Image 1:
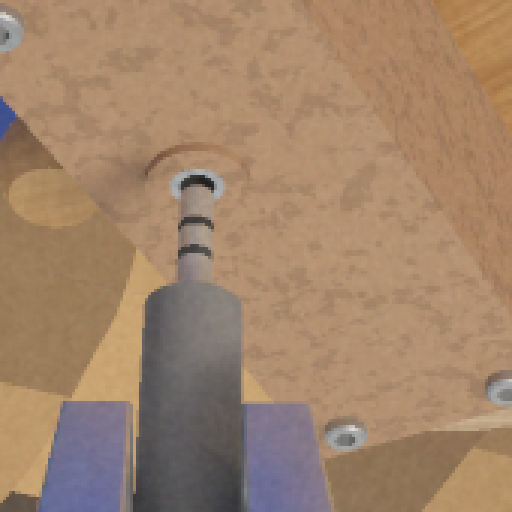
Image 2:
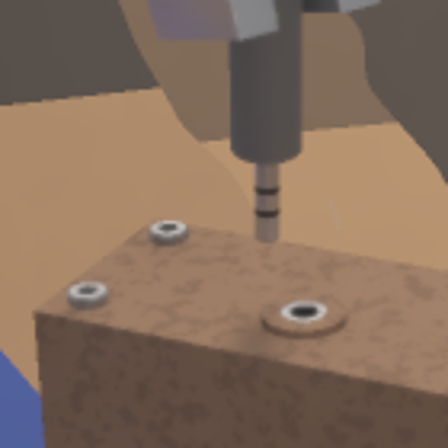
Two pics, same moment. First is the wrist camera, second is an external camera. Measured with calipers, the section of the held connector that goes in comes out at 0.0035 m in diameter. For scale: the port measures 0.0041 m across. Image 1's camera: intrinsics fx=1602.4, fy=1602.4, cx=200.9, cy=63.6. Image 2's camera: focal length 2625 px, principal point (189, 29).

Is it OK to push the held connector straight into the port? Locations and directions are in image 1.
Not yet. Swing the held connector's rear end 5° closer to the camera, pivoting on its leading end. Shift the held connector 0.82 cm farther from the camera. Then slide it straight in.
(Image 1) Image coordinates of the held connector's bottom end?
(196, 191)
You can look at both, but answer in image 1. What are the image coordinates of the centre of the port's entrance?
(197, 186)
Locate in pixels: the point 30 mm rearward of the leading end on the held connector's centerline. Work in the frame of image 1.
(188, 459)
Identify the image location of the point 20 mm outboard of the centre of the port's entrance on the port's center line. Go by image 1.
(196, 335)
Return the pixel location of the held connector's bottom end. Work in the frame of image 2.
(267, 239)
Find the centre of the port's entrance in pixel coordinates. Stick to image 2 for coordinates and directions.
(304, 311)
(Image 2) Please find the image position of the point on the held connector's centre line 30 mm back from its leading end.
(265, 40)
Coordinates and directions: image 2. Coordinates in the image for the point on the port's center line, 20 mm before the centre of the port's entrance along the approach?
(298, 175)
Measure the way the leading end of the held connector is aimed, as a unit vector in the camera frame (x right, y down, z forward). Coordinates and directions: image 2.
[0.02, 0.91, 0.42]
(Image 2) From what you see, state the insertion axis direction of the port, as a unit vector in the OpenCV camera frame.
[0.05, 0.94, 0.34]
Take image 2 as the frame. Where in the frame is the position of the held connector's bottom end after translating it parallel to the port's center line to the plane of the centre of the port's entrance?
(269, 291)
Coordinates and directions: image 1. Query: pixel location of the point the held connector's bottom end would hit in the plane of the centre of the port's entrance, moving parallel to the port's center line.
(197, 135)
